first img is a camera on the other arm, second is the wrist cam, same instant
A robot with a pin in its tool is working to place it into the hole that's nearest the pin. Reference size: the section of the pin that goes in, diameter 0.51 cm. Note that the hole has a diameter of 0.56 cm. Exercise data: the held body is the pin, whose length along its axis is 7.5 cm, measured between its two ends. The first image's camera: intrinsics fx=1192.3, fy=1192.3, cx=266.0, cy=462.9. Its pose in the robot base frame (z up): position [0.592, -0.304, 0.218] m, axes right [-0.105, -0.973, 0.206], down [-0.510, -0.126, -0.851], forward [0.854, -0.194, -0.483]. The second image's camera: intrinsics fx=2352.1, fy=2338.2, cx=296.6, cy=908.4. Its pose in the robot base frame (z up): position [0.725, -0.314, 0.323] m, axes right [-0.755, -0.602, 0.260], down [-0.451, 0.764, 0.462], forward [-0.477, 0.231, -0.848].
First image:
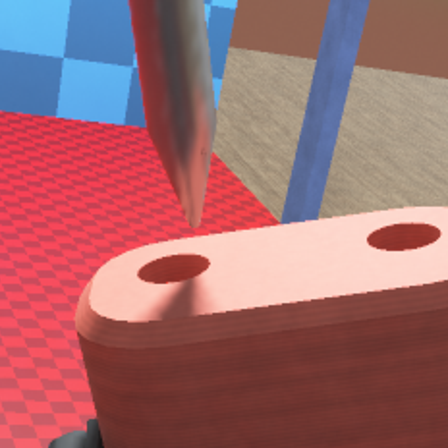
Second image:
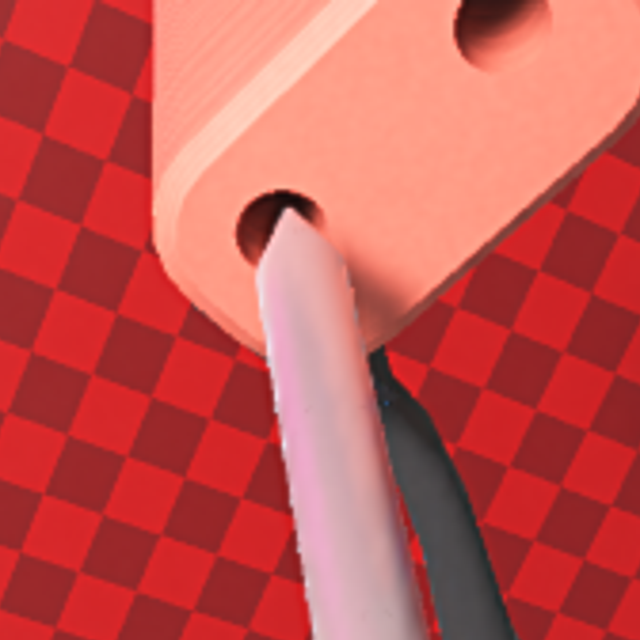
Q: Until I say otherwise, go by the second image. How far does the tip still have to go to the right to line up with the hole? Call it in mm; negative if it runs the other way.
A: -0.5
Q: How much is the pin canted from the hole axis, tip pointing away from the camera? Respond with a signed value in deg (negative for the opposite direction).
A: +1
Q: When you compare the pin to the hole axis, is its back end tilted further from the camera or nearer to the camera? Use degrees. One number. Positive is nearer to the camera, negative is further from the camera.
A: +1
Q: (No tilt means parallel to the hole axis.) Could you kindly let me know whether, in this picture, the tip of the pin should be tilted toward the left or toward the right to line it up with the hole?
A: The tip should be tilted toward the right.
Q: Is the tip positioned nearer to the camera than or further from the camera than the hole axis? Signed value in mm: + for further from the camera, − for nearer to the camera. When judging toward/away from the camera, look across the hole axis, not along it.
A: -2.5
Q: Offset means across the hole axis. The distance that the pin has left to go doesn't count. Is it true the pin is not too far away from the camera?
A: Yes
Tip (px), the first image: (194, 225)
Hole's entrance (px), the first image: (173, 268)
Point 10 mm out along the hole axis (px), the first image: (149, 138)
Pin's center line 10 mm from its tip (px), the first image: (177, 93)
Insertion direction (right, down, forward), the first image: [0.13, 0.84, 0.52]
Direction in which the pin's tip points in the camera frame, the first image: [0.09, 0.84, 0.54]
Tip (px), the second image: (289, 214)
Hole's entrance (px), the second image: (281, 233)
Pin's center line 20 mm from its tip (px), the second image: (324, 393)
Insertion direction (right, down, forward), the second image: [-0.04, -0.69, 0.72]
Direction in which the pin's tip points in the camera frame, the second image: [-0.09, -0.68, 0.73]
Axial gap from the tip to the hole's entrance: 2.6 mm
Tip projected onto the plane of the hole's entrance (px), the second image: (287, 193)
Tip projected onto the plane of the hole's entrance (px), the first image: (200, 257)
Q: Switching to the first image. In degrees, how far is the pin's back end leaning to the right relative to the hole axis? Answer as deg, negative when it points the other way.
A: +2
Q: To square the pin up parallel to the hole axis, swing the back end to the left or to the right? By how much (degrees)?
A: Left, 2 degrees
